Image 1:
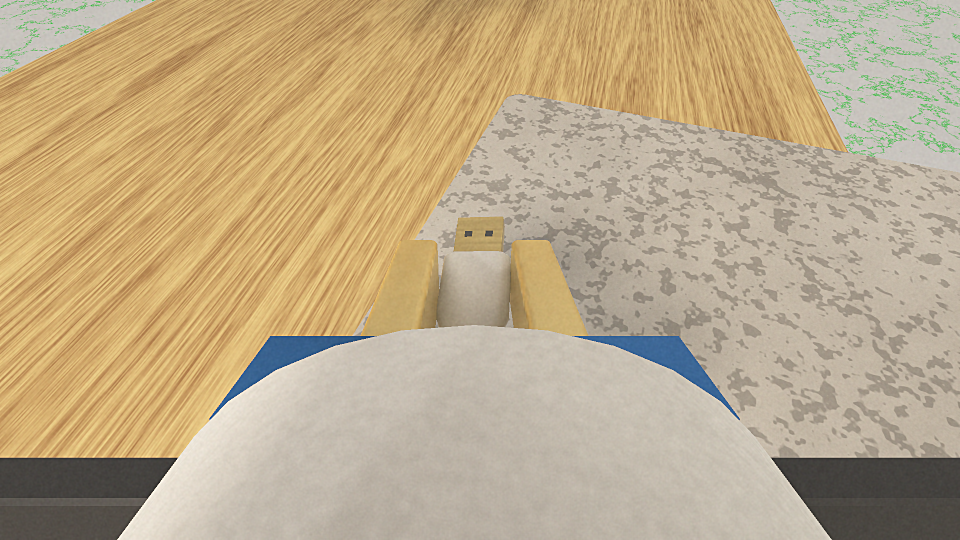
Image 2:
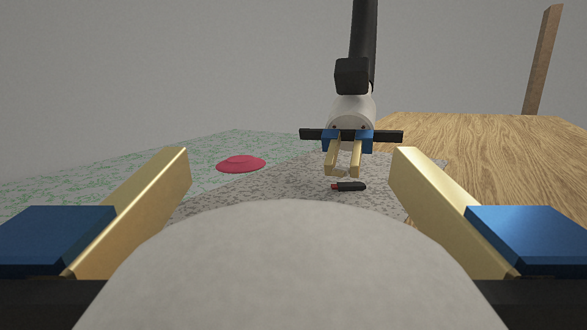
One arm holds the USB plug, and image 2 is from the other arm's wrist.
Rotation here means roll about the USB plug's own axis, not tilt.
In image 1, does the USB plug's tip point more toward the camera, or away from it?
Away
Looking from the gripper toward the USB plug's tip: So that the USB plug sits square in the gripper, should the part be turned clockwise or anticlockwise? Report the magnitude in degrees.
8 degrees clockwise
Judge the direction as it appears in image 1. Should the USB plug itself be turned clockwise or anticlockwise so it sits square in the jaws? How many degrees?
8 degrees clockwise
